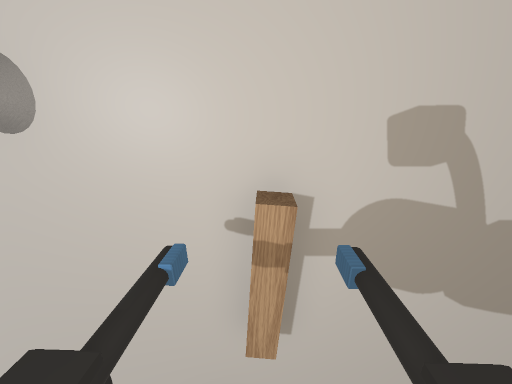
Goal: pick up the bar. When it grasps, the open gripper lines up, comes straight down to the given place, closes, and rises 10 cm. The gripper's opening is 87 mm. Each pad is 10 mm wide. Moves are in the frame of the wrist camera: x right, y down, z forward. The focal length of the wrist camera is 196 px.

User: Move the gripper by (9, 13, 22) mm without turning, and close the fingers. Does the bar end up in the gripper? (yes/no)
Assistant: no

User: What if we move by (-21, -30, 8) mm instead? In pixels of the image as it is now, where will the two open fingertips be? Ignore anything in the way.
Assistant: (159, 201) and (297, 201)

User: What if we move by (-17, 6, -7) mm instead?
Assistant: (152, 268) and (310, 270)
